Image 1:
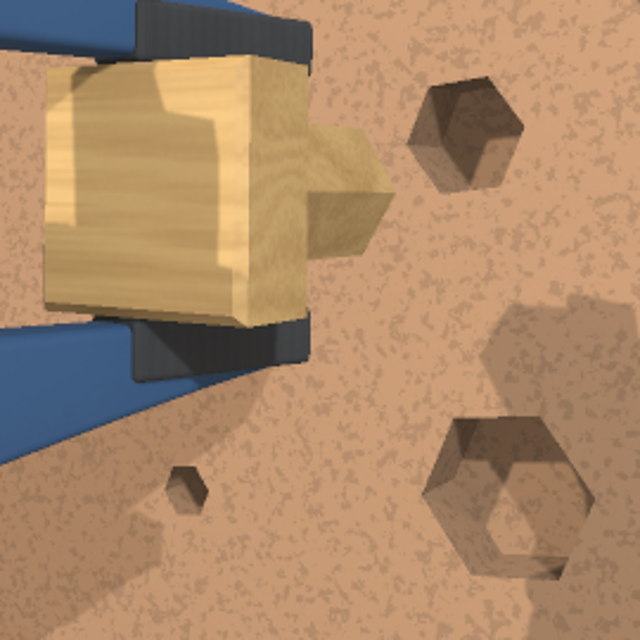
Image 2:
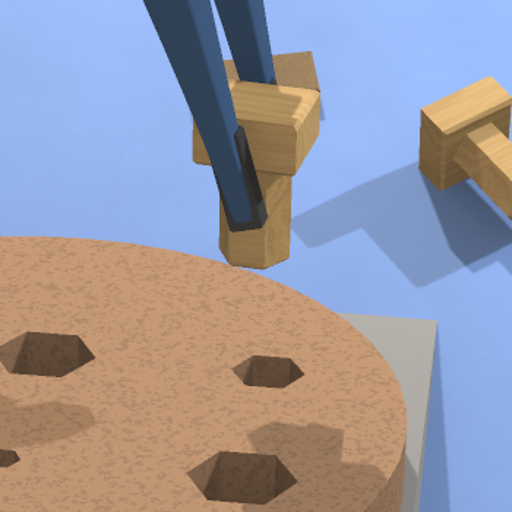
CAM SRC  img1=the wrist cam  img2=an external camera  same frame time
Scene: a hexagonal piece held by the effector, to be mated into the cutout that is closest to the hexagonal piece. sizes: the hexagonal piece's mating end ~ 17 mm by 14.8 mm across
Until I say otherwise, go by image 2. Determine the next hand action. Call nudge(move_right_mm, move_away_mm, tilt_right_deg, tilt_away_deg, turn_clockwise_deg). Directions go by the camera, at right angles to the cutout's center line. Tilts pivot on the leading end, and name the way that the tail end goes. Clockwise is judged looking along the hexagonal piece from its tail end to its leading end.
nudge(4.1, 7.4, 0, 0, -7)
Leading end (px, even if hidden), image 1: (334, 191)
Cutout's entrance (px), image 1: (463, 135)
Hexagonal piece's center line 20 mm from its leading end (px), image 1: (244, 190)
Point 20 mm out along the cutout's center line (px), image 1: (404, 129)
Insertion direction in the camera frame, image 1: [0.54, 0.02, 0.84]
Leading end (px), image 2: (254, 256)
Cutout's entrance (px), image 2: (268, 371)
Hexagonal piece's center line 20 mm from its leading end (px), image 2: (256, 177)
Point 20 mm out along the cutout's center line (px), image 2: (270, 298)
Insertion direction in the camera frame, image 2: [-0.06, 0.87, 0.50]
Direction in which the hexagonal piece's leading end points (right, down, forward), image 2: [-0.06, 0.87, 0.50]
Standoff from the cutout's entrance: 34.7 mm
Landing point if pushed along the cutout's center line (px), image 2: (250, 385)
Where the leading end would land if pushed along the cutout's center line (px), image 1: (448, 192)
